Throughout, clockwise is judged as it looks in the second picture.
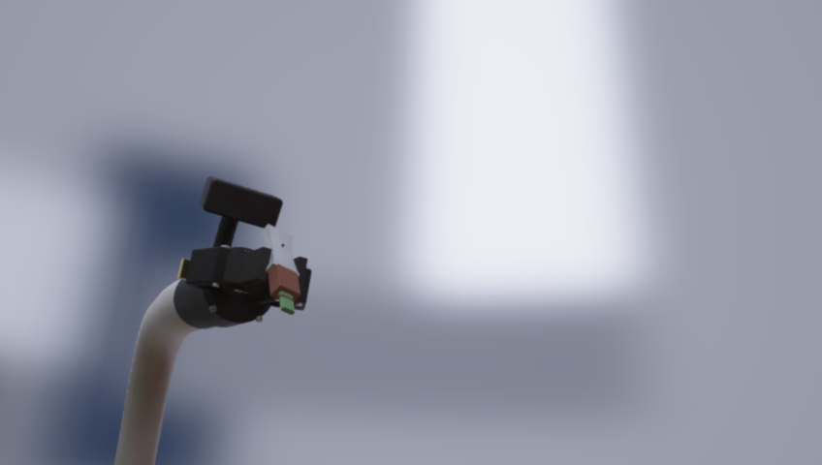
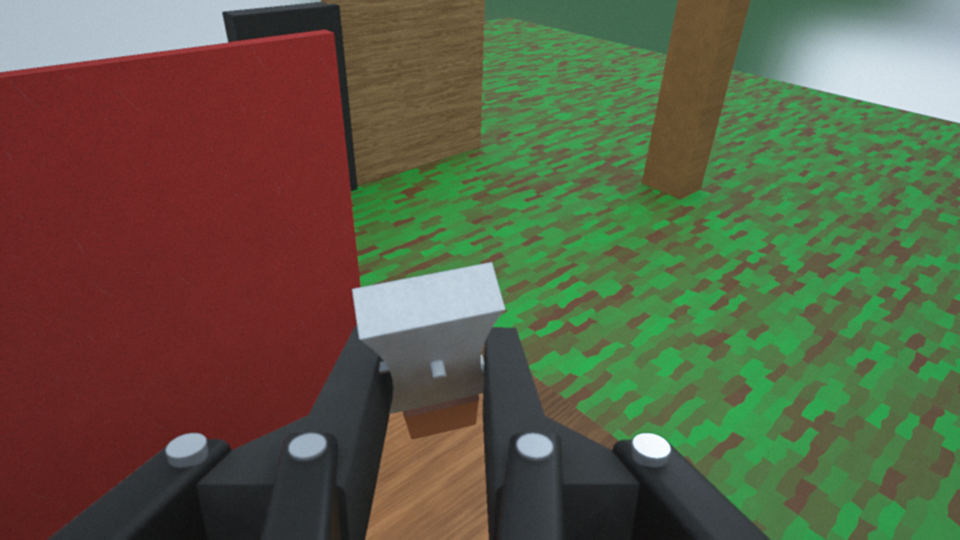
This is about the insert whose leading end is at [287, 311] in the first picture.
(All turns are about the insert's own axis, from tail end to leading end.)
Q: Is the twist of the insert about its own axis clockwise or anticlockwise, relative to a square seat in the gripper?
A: anticlockwise
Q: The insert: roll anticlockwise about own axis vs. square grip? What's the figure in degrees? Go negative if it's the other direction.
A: 13
